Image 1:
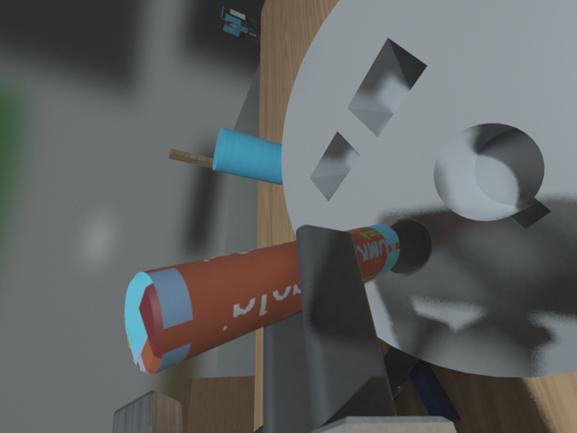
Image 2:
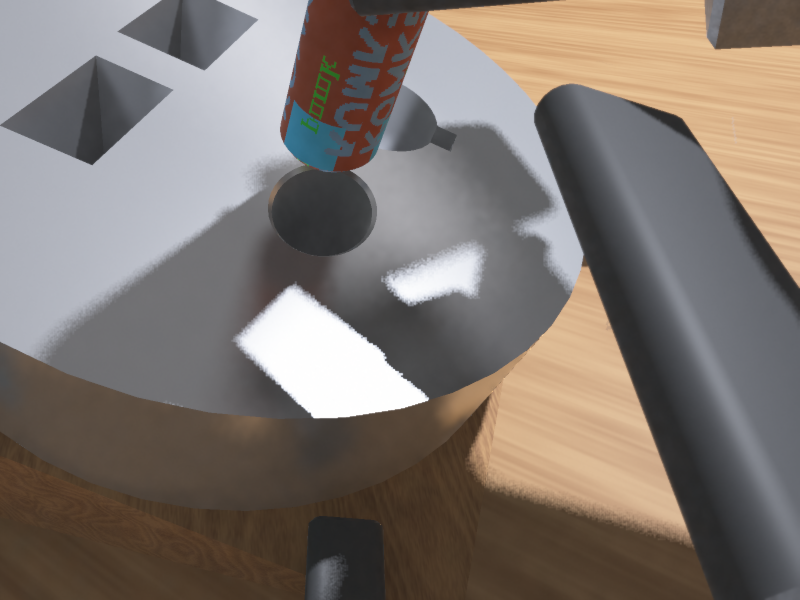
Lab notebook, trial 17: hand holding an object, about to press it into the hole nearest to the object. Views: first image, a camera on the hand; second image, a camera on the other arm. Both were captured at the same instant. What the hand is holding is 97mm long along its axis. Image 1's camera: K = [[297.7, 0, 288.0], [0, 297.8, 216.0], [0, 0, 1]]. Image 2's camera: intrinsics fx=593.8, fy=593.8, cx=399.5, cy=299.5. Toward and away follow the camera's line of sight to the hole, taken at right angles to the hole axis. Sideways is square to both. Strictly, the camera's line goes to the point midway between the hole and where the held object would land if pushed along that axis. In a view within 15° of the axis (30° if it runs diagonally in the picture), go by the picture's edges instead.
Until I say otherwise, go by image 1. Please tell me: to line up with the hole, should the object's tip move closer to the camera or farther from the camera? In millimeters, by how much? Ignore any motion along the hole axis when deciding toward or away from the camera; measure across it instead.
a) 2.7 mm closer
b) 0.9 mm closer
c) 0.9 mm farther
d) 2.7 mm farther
b

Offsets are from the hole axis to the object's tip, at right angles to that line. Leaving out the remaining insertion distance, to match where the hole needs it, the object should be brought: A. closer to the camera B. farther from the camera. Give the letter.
A

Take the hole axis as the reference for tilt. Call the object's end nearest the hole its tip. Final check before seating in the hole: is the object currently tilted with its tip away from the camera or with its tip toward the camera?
It is tilted with its tip 5° away from the camera.

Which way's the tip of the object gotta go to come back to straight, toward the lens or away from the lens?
Toward

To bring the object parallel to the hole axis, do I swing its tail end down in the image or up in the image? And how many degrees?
Down, 2 degrees
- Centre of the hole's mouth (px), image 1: [402, 248]
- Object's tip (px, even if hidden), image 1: [374, 251]
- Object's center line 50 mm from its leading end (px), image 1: [292, 277]
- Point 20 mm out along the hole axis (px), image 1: [377, 258]
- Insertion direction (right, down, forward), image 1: [0.77, -0.15, 0.62]
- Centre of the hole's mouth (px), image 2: [324, 206]
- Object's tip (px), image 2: [330, 138]
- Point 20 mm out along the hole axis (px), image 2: [344, 140]
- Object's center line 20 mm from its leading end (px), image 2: [356, 49]
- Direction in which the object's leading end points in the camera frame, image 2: [-0.33, 0.65, 0.68]
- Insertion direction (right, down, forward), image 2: [-0.31, 0.59, 0.75]
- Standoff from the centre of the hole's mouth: 18.8 mm
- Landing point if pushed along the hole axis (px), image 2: [312, 201]
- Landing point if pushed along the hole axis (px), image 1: [397, 242]

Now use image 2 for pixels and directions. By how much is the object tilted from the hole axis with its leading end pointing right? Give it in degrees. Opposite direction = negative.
-1

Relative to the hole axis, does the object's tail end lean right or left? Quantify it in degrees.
Right, 1 degree
